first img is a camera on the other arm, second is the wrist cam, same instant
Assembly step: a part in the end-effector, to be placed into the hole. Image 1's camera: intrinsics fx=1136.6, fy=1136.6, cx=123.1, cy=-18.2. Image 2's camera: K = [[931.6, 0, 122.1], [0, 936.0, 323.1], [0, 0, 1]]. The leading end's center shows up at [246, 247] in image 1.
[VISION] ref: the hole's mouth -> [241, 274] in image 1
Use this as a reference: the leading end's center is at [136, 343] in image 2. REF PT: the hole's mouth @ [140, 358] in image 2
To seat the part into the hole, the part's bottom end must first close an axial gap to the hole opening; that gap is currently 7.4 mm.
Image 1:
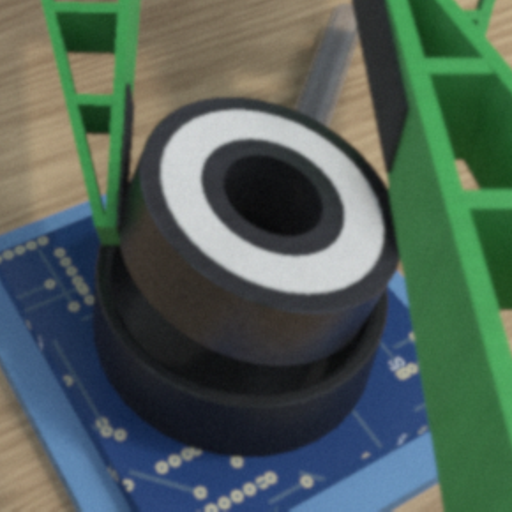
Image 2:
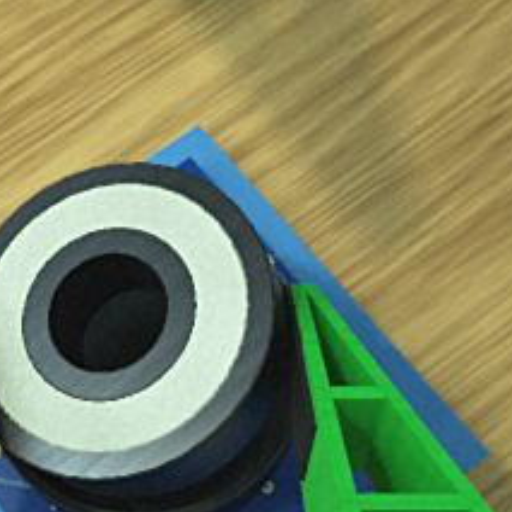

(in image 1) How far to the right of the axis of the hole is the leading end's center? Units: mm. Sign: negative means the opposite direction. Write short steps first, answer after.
Leading end at [246, 247], hole at [241, 274]
Gap along the axis ≈ 7.4 mm
Pushed straight in, it lands at [241, 274]
Its miss has a component of 0.0 px left
Scale that way ≈ 5.58 px/mm
Offset = 0.0 / 5.58 = 0.0 mm
=> 0.0

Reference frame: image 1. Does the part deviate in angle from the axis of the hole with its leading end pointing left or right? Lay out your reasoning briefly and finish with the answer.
Leading end at [246, 247]
10 mm back along its center line: [264, 211]
If it were straight, that would be at [252, 210]
The difference has a component of 11.9 px right
At about 5.88 px/mm, that's 11.9 / 5.88 = 2.0 mm
Its upper end leans asin(2.0 / 10) = 12° that way, so its leading end points left
=> Left

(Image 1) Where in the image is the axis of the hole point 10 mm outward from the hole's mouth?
[247, 238]

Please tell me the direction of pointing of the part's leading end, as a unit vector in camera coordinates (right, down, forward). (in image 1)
[-0.25, 0.76, 0.59]

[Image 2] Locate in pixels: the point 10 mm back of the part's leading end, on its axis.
[116, 322]

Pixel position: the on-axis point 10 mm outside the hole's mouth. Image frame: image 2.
[135, 337]

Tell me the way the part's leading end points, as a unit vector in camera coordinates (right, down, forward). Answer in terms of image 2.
[0.30, 0.32, 0.90]

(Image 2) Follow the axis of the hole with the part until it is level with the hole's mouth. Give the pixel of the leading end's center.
[140, 358]

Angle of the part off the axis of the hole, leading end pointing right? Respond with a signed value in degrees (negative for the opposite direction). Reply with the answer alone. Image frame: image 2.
12

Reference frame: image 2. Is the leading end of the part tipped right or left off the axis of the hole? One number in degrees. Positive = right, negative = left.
12
